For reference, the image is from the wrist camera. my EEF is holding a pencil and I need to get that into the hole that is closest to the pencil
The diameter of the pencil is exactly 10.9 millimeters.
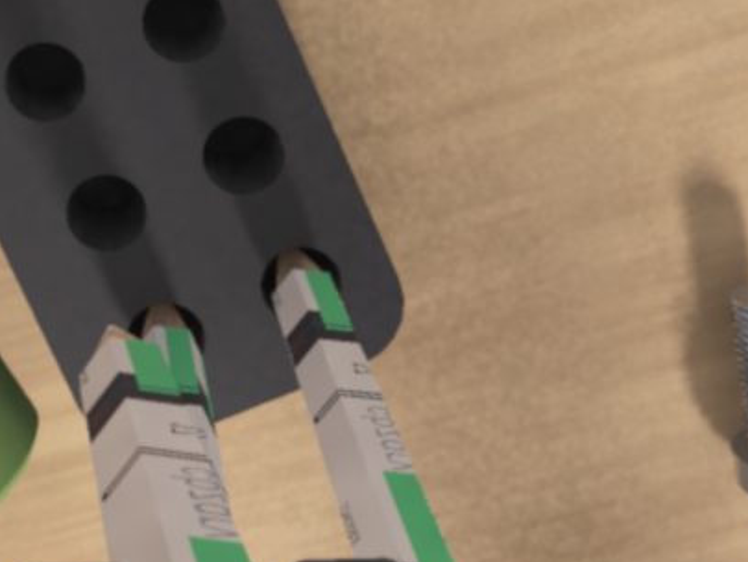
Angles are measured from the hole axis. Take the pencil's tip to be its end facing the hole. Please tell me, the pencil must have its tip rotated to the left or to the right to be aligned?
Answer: To the right.
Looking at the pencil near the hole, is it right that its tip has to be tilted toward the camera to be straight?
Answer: Yes
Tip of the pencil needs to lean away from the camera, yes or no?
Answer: No
